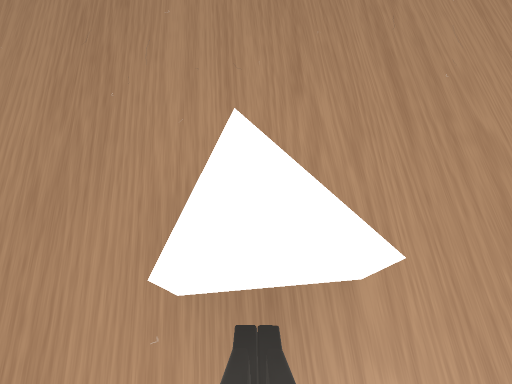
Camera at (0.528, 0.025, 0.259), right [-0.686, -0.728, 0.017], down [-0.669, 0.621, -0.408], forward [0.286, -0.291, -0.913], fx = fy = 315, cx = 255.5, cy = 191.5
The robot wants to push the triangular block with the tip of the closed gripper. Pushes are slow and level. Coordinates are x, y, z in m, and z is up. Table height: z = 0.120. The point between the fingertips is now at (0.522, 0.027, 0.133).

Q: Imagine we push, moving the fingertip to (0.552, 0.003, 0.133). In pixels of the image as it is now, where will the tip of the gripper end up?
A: (249, 245)

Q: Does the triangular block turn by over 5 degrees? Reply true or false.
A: true

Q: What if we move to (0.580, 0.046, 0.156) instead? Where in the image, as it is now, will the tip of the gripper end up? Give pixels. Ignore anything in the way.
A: (93, 252)

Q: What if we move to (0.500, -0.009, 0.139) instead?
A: (374, 323)

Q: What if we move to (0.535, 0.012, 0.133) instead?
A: (262, 292)

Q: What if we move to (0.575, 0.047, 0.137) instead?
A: (121, 276)
